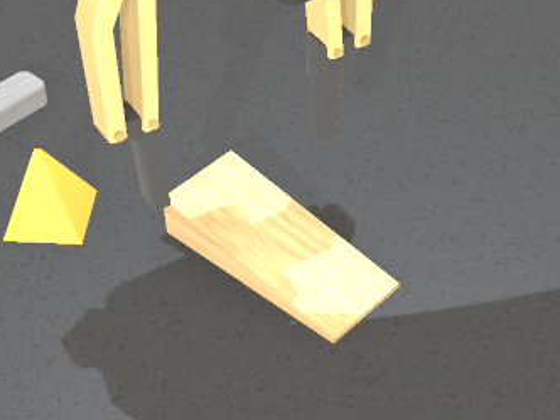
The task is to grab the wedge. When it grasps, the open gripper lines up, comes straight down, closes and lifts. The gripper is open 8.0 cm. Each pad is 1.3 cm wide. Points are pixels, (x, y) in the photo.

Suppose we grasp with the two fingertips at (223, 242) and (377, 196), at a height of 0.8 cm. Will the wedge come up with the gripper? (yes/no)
no
